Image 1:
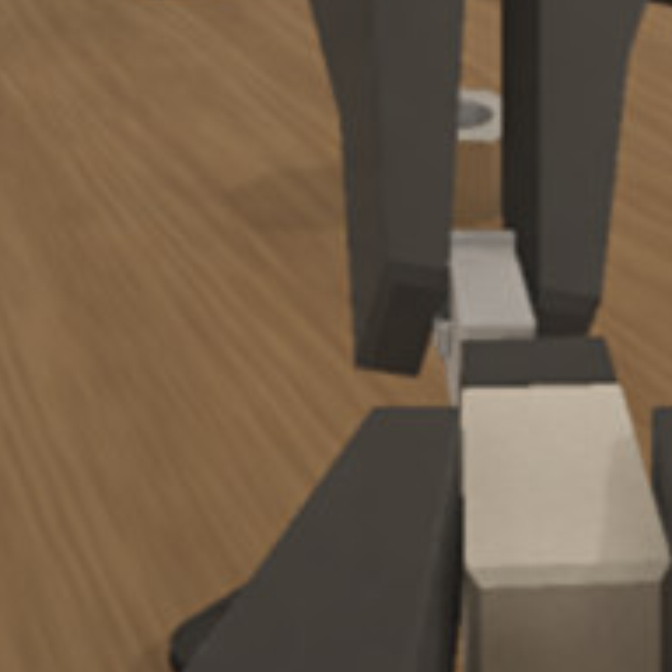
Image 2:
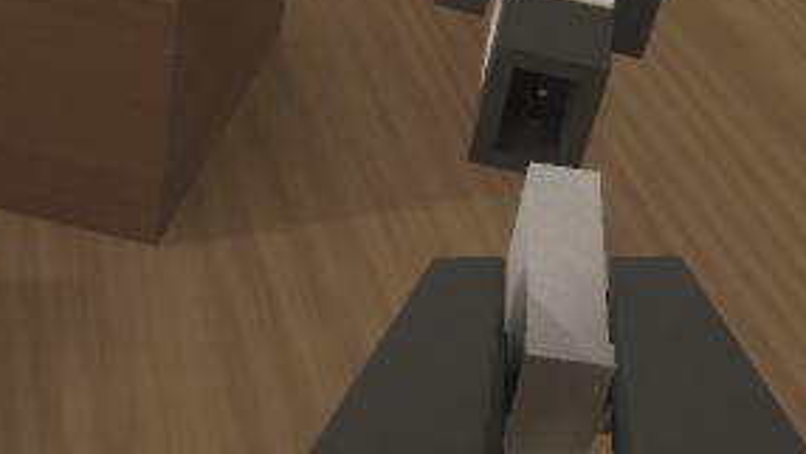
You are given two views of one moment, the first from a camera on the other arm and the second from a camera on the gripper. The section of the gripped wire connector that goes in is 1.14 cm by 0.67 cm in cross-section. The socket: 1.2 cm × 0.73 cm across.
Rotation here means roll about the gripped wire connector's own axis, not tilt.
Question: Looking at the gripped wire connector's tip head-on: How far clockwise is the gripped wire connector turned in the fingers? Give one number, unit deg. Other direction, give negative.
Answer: -11
